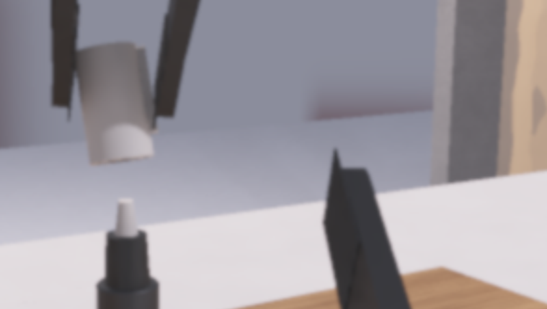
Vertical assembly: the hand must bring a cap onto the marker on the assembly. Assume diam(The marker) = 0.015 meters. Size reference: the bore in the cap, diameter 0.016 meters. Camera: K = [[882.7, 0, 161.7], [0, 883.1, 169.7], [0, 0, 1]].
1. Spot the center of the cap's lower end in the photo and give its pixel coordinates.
(122, 160)
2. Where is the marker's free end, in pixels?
(125, 200)
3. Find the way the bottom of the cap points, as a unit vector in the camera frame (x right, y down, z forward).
[0.15, 0.99, -0.03]
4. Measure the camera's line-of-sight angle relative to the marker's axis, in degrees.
76.9
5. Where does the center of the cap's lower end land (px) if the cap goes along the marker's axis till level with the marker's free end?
(123, 209)
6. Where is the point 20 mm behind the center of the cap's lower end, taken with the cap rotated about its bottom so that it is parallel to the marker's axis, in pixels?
(120, 93)
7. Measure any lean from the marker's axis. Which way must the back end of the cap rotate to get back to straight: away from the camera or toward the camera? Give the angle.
Toward the camera, 13.4°
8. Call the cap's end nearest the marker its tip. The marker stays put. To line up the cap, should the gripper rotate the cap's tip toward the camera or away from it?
Rotate the tip 13.4° away from the camera.
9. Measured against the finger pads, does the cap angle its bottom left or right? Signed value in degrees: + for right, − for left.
+13.8
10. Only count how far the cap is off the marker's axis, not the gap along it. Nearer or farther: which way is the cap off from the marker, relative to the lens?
Nearer
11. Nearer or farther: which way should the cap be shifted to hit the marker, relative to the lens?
Farther
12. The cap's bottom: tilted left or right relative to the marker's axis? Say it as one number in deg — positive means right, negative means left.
+7.2
